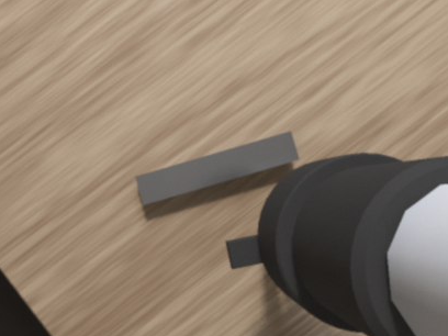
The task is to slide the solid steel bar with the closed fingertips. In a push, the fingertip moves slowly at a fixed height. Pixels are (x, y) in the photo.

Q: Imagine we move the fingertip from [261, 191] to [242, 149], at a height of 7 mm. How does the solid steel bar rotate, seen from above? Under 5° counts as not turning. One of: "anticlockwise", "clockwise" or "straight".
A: anticlockwise
